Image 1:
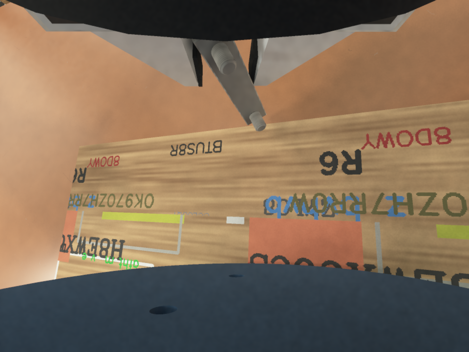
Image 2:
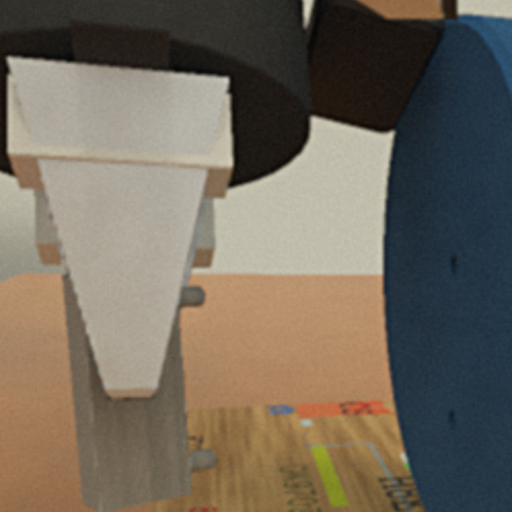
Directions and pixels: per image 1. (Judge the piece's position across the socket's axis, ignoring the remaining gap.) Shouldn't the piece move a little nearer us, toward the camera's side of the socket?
Yes
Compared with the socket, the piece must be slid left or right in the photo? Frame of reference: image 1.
Left
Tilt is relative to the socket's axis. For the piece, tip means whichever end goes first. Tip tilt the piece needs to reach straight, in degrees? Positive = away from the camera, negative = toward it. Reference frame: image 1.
+9°
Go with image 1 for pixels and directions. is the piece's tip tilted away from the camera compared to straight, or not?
no
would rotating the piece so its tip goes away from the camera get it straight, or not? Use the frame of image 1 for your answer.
yes
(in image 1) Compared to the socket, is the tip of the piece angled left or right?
Right.
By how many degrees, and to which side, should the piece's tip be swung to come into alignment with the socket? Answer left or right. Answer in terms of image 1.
22 degrees, left
